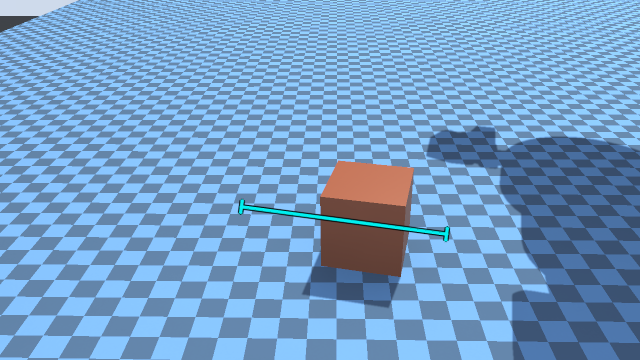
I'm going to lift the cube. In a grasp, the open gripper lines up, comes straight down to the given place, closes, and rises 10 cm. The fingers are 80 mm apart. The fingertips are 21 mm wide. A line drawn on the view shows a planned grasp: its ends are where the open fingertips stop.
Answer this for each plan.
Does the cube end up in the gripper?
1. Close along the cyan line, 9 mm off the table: Yes.
